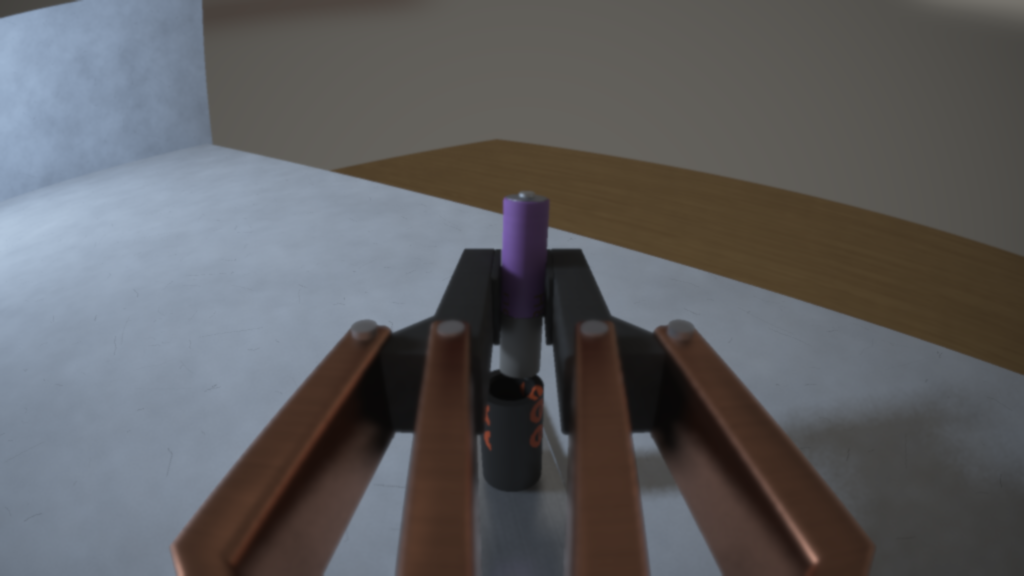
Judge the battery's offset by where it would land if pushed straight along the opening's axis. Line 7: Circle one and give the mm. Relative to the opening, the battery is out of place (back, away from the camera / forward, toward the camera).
Back, away from the camera, 5 mm
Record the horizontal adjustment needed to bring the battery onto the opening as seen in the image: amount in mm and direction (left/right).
2 mm left
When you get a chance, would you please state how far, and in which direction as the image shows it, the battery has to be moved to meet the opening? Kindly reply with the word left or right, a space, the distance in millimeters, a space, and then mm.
left 2 mm
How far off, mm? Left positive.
-2 mm
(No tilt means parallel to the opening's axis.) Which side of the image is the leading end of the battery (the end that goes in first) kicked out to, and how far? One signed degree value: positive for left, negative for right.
2°
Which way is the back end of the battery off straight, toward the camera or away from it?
Away from the camera, by 5°.
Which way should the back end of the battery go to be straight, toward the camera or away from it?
Toward the camera, by 5°.
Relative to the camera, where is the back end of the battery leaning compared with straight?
Away from the camera
